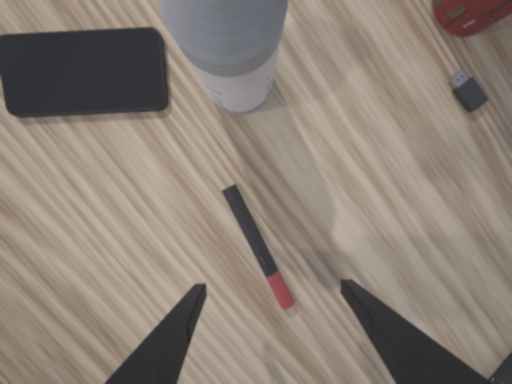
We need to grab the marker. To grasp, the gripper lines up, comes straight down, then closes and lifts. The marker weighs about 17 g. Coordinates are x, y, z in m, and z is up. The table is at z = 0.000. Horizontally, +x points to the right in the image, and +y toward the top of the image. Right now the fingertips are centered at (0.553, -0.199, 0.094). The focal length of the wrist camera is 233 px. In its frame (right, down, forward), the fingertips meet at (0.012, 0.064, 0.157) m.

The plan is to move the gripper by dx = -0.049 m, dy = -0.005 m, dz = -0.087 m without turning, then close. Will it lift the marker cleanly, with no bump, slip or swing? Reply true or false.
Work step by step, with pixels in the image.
Open fingertips: (176, 249) and (262, 247)
Their height above the table: 0.006 m
Way in: a finger hits the marker at (263, 255).
Answer: false

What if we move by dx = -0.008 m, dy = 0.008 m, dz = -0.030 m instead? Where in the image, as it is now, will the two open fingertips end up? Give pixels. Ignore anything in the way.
(204, 260) and (317, 257)

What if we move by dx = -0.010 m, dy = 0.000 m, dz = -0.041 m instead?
(204, 264) and (310, 261)

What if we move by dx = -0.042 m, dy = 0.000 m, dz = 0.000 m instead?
(144, 289) and (278, 285)

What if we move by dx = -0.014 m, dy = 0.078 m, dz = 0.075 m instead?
(107, 179) and (392, 171)
